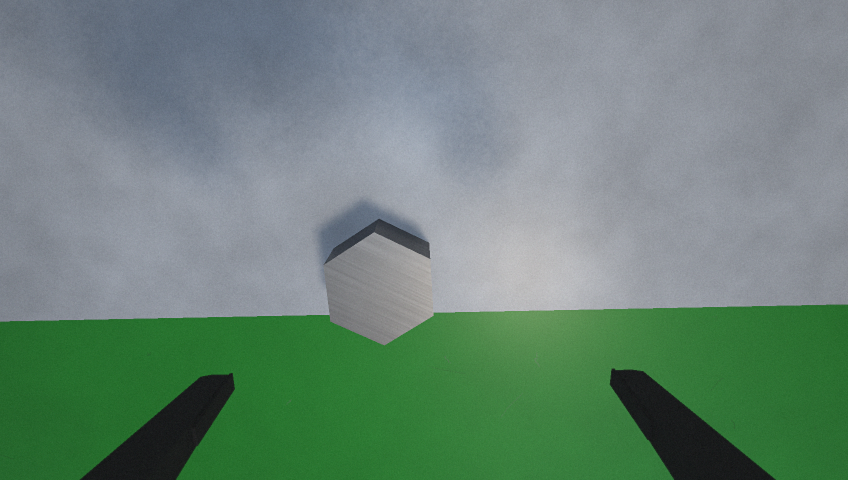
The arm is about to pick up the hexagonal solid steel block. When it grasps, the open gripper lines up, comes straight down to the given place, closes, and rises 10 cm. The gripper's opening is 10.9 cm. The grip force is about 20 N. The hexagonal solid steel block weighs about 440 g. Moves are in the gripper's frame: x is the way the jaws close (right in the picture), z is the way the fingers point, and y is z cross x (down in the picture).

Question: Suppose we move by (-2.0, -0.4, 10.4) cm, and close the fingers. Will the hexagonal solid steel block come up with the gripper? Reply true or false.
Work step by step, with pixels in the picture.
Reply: Open fingertips: (272, 256) and (490, 254)
Their height above the table: 0.8 cm
Way in: clear.
The fingers overlap it by 1.9 cm from their tips.
Width at the pads: 4.9 cm
Once gripped, the pads press on it head-on.
Weight: about 440 g
Center of mass: (381, 280), 1.1 cm horizontally from the middle of where it's gripped
The pads can hold that.
Answer: true

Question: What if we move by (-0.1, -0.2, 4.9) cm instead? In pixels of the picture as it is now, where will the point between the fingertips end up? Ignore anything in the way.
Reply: (420, 304)

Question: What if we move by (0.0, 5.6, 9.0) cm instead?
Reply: (422, 376)

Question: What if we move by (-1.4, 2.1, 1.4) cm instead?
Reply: (380, 412)

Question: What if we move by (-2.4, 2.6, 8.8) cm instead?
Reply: (372, 325)

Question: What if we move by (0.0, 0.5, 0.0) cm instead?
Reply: (422, 393)

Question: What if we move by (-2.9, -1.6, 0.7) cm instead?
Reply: (322, 318)

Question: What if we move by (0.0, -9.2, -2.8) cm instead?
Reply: (418, 10)
